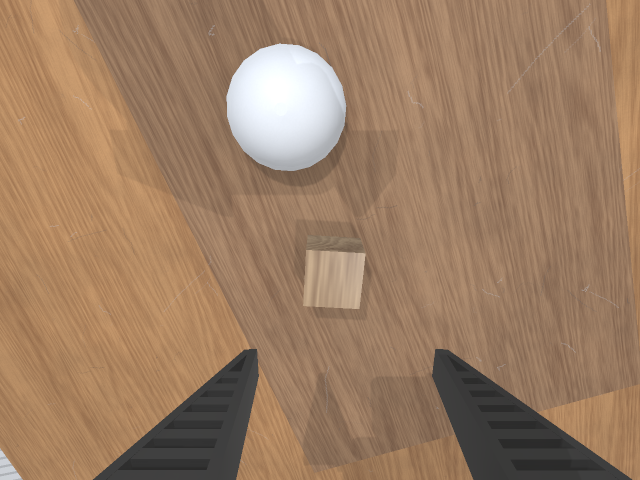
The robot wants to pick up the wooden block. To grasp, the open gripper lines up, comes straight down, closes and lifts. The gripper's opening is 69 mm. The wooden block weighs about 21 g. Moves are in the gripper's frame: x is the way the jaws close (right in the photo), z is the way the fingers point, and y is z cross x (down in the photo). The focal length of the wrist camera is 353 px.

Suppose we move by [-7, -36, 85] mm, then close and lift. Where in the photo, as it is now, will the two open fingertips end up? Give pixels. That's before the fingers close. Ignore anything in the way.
[266, 218] and [383, 218]

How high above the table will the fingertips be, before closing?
16 mm

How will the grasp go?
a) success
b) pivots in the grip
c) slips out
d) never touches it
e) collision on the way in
d

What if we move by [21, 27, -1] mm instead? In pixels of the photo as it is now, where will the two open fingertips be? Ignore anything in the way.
[311, 419] and [477, 419]

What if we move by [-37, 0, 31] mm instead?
[190, 320] and [335, 320]

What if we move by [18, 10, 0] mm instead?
[304, 382] and [476, 382]

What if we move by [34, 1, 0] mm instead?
[345, 365] and [520, 365]

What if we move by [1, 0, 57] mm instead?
[277, 295] and [404, 295]

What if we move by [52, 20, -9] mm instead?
[390, 420] and [568, 420]

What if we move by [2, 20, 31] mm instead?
[274, 356] and [414, 356]

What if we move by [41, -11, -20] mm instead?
[371, 372] and [580, 372]
